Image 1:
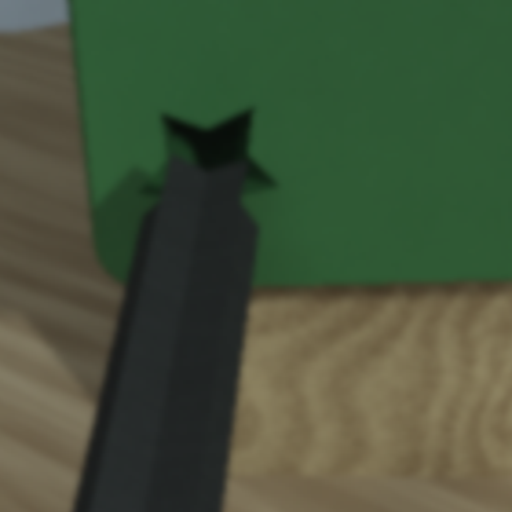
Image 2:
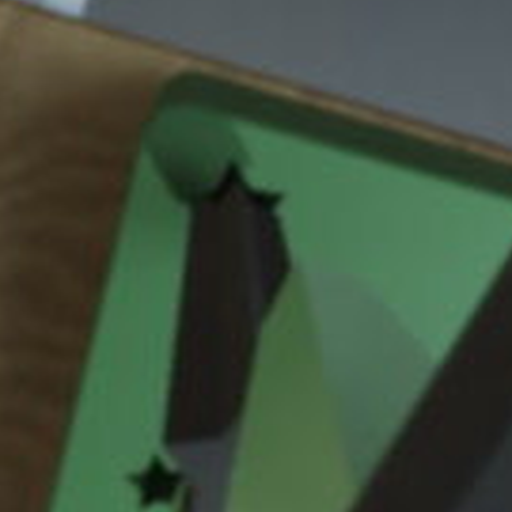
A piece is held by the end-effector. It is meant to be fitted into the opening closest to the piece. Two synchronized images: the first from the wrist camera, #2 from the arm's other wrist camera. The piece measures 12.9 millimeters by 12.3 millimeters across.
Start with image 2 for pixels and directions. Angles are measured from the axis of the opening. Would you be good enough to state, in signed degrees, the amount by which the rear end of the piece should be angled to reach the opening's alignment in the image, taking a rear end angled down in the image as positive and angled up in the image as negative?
+2°

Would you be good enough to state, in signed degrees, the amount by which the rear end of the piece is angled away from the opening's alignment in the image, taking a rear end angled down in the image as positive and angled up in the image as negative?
-2°

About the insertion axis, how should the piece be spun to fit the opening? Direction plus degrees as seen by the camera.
CCW 8°

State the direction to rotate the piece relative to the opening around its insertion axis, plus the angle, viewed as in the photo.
counterclockwise, 8°

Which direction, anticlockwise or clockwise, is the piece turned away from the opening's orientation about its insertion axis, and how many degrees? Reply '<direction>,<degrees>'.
clockwise,8
